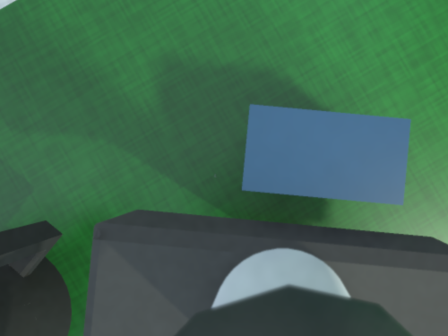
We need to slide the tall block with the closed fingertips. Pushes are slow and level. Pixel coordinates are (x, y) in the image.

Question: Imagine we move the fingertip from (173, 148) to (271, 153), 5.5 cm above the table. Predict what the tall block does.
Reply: It slides along with almost no turn.
